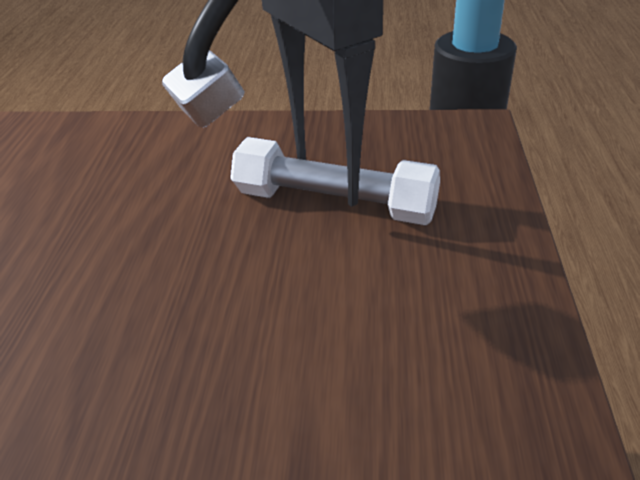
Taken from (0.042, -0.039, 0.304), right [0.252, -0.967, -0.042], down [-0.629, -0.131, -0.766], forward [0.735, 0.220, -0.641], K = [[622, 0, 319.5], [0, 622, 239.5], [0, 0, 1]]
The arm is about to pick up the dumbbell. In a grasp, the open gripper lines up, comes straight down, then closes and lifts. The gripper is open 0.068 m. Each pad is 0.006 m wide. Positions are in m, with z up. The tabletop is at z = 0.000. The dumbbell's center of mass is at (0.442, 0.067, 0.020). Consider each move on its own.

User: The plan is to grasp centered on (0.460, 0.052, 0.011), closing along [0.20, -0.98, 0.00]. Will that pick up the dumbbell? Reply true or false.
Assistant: false

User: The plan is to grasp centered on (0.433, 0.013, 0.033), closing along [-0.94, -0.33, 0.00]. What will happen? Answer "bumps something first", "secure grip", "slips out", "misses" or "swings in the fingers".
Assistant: slips out
